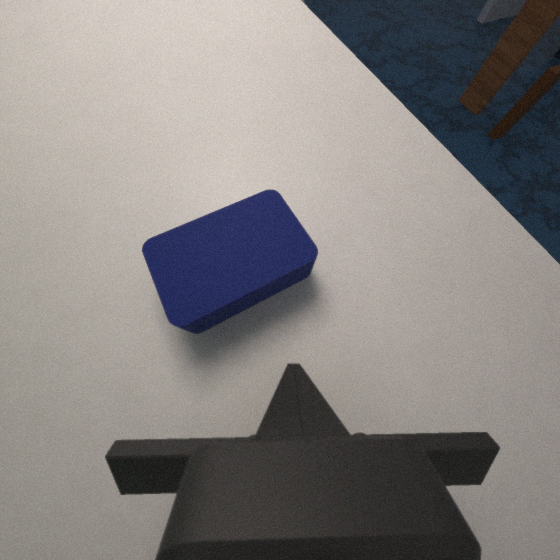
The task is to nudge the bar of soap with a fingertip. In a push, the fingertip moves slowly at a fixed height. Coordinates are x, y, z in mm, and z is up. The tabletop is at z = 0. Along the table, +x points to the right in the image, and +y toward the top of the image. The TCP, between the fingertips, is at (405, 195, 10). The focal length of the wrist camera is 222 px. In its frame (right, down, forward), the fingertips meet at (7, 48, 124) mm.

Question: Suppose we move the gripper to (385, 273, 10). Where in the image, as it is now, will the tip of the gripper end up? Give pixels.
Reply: (260, 244)

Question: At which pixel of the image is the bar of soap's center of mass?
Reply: (234, 259)

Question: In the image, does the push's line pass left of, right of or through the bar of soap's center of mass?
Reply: Right of it

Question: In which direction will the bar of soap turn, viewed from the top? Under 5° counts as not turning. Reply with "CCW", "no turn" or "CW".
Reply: CCW

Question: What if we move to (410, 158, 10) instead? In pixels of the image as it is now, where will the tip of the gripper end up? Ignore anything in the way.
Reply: (304, 446)

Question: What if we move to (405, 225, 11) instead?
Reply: (292, 312)

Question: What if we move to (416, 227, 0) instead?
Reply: (307, 313)

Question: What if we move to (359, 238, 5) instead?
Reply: (219, 295)

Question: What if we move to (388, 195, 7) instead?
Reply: (262, 366)
